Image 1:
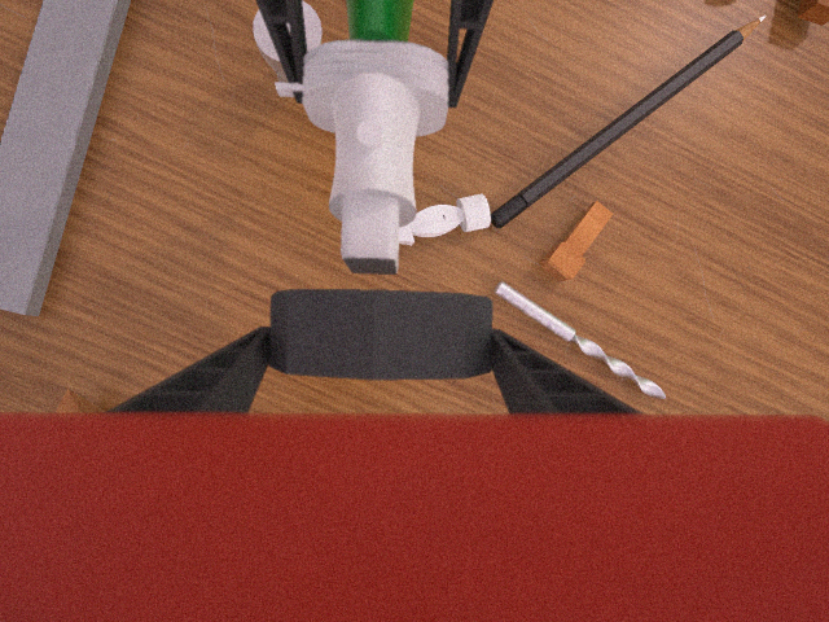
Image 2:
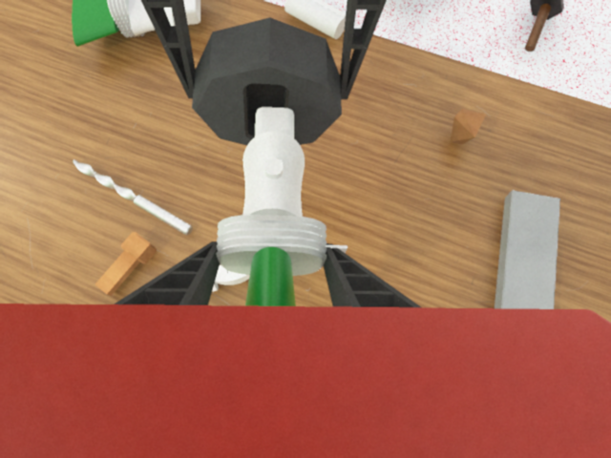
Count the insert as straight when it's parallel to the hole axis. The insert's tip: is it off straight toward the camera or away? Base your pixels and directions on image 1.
Toward, by 3°.
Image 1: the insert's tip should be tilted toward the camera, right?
no
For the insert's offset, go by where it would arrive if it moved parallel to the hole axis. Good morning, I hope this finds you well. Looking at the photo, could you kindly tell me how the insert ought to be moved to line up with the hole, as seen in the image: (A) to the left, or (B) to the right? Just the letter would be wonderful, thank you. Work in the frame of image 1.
B
